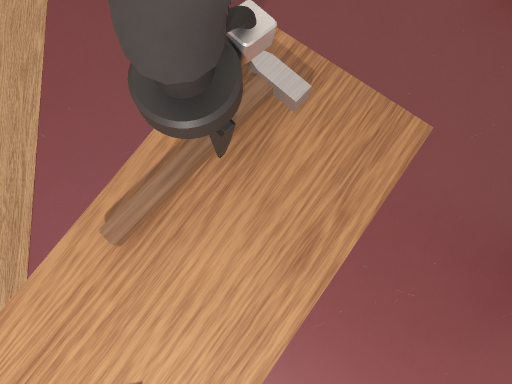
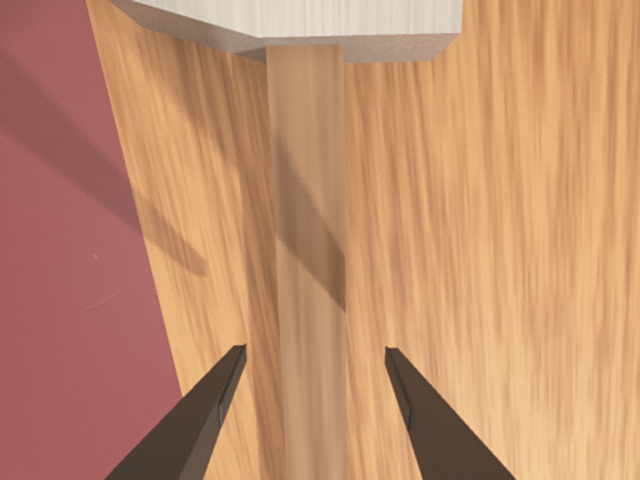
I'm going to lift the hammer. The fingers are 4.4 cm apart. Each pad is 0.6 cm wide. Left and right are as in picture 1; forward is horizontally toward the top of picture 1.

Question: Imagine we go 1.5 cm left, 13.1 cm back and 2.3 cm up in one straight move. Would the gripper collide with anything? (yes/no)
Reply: no
